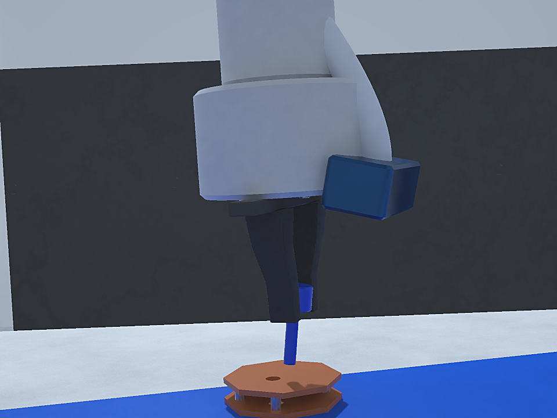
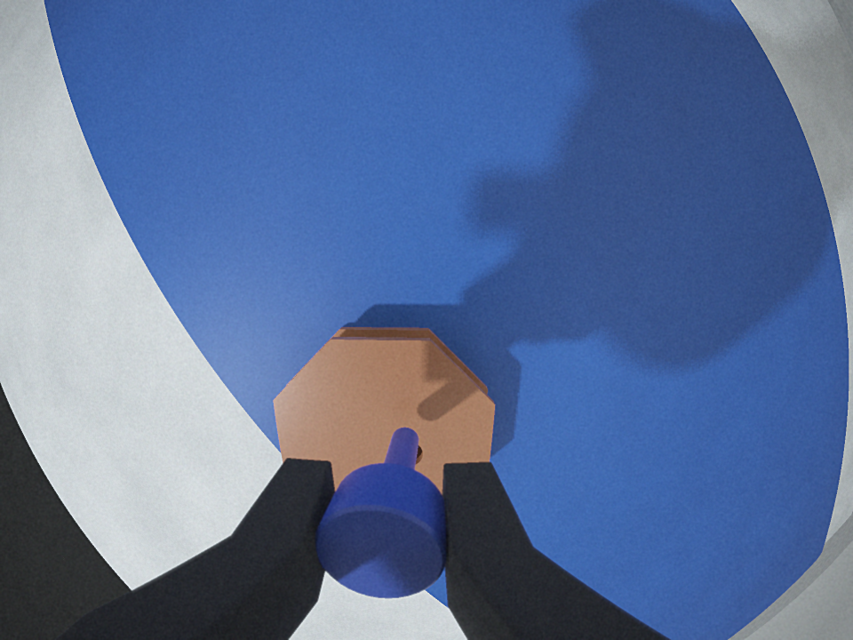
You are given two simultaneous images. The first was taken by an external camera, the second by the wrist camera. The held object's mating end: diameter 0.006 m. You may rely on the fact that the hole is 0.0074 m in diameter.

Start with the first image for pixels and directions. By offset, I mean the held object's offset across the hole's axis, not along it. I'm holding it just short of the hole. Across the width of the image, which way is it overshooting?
To the right.
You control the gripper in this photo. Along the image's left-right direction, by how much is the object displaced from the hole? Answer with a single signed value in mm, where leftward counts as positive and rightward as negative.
-8 mm
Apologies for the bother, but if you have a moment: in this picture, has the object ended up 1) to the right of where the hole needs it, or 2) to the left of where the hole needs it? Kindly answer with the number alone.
1
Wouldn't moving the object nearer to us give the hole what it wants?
No
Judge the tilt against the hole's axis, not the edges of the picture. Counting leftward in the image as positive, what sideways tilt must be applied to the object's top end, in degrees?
6°
